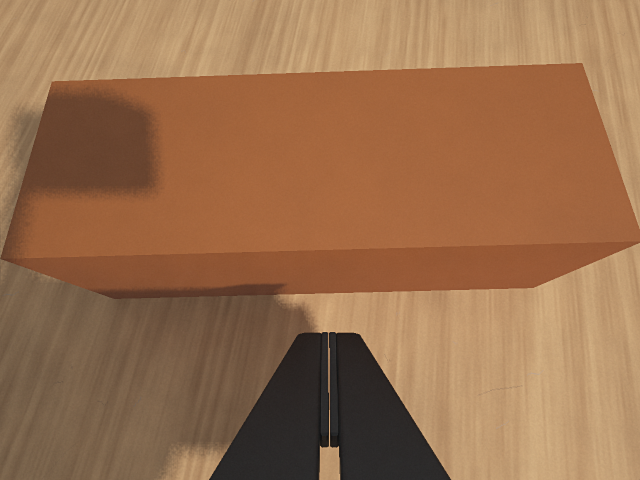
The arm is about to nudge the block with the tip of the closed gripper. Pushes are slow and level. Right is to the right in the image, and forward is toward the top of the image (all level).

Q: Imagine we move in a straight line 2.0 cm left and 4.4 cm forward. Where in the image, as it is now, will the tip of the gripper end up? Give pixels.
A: (264, 191)

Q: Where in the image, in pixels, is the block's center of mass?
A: (318, 195)

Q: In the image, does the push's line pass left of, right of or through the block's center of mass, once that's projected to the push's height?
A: Left of it

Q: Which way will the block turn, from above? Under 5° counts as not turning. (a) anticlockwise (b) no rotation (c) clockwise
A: c

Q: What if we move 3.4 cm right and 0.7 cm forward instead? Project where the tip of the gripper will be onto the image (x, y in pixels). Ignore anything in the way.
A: (452, 312)

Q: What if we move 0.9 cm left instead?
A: (297, 337)

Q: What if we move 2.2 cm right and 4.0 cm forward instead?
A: (400, 204)
